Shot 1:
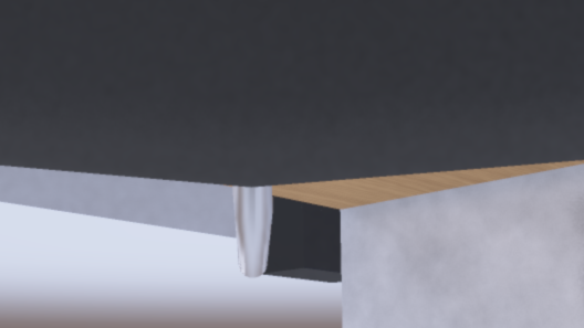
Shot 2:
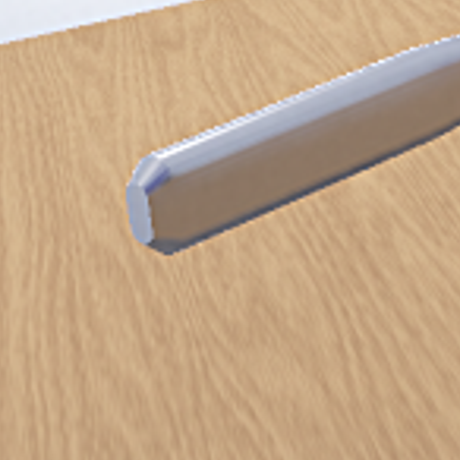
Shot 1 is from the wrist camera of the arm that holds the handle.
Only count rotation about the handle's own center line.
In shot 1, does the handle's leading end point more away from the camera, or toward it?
Away
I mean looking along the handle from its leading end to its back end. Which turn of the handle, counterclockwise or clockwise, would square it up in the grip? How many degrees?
Counterclockwise, 4.7 deg
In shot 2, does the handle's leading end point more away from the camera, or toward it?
Toward
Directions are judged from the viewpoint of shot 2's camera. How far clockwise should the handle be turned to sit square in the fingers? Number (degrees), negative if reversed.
-4.7
